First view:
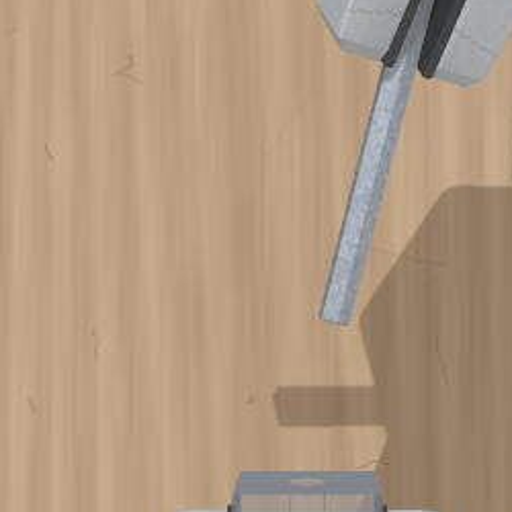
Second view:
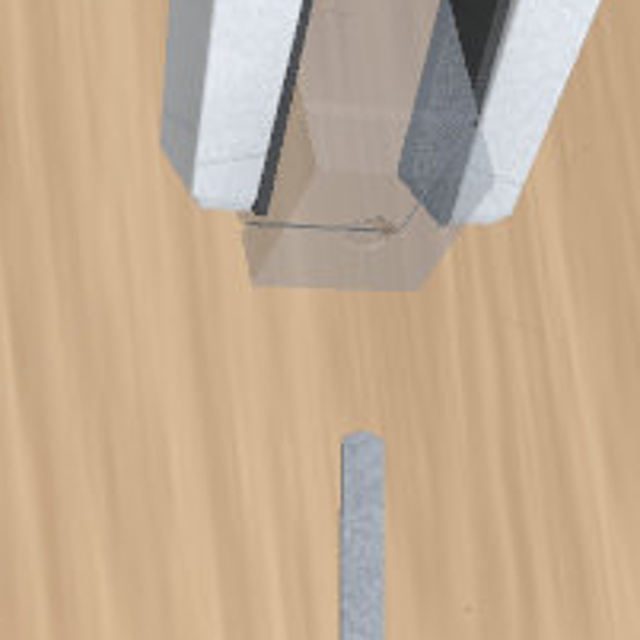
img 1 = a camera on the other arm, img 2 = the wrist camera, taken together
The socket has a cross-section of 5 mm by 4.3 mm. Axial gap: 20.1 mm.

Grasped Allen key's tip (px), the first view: (333, 321)
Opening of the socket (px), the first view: (307, 481)
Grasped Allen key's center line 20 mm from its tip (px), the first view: (373, 165)
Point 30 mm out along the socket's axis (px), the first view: (307, 241)
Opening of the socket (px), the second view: (370, 234)
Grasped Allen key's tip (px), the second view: (361, 442)
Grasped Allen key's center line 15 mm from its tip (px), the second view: (361, 576)
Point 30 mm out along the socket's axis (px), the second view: (434, 515)
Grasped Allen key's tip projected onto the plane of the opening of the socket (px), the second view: (322, 259)
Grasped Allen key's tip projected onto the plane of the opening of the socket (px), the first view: (332, 476)
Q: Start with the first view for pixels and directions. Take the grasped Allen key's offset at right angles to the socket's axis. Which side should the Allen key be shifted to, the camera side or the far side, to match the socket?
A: The camera side, 4.4 mm.
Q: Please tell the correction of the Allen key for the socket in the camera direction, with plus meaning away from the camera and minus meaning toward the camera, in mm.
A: -4.4 mm
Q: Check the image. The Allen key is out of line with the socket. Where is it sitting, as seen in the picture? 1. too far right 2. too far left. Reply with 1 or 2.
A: 1
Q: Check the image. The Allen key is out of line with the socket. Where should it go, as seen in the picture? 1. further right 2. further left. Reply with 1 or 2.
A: 2
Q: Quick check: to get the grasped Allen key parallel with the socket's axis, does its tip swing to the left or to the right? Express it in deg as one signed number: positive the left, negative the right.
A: -14
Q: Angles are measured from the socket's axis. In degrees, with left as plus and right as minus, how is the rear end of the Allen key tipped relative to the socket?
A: -14°
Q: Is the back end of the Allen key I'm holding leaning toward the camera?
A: Yes.
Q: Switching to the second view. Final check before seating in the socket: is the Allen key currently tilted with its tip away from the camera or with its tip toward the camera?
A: It is tilted with its tip 12° away from the camera.
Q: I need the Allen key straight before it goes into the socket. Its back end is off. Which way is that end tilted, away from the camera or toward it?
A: Toward the camera.
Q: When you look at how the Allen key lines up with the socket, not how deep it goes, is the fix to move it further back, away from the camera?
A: No
